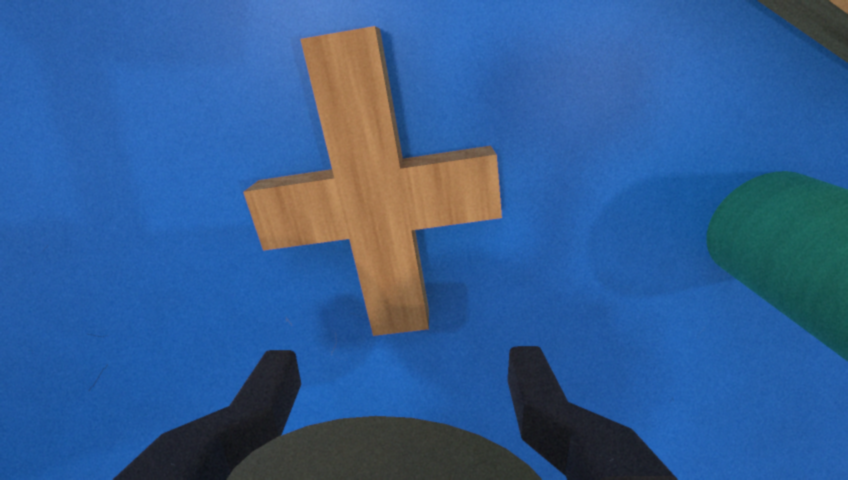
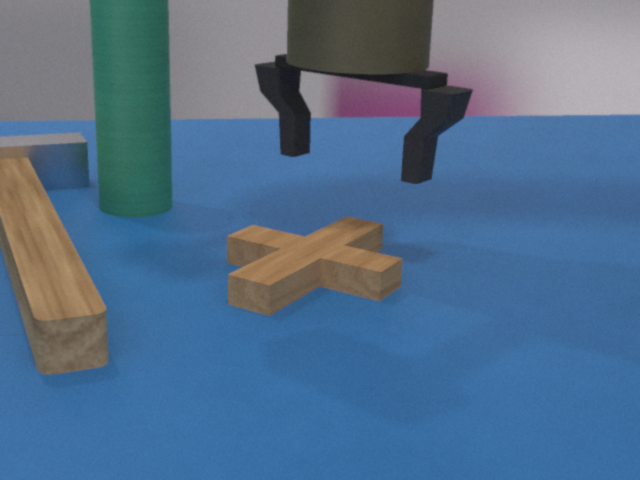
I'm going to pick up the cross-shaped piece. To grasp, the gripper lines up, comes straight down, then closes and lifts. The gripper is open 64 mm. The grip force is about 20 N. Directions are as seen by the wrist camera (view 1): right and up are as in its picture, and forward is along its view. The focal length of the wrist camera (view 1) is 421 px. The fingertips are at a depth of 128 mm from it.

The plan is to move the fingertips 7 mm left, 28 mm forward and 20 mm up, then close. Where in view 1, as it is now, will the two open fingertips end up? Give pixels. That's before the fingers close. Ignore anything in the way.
(301, 292) and (473, 289)

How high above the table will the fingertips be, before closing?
9 mm

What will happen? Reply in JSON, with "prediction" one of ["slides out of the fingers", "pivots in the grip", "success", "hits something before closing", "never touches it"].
{"prediction": "success"}

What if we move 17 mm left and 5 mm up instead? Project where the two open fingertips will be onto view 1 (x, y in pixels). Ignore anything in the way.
(244, 351) and (453, 348)
